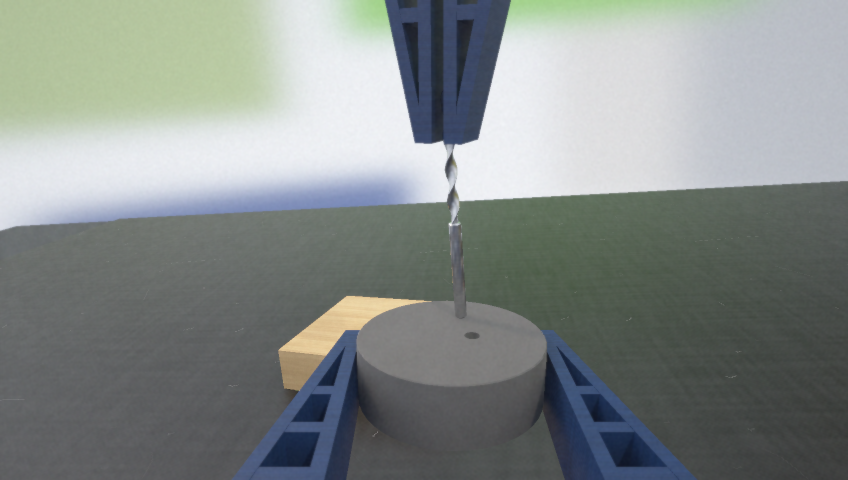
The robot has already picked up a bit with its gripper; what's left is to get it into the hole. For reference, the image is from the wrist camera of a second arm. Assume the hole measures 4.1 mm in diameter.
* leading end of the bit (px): [461, 316]
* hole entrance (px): [472, 335]
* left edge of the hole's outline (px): [464, 335]
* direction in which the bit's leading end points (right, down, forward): [0.08, 0.94, 0.32]
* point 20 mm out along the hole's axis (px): [474, 262]
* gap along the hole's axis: 0.3 mm
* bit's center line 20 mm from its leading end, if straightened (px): [462, 248]
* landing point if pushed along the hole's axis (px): [461, 317]

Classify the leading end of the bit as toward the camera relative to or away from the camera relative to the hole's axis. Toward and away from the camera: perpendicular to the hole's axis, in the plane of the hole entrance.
away

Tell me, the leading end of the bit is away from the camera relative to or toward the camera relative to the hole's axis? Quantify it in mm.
11.6 mm away

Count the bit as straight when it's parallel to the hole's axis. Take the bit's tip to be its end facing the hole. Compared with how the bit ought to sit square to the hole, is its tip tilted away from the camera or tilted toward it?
Away from the camera

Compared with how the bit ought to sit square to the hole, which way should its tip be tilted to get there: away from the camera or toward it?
Toward it

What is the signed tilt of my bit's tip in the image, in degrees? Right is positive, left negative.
4°

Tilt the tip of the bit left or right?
Left
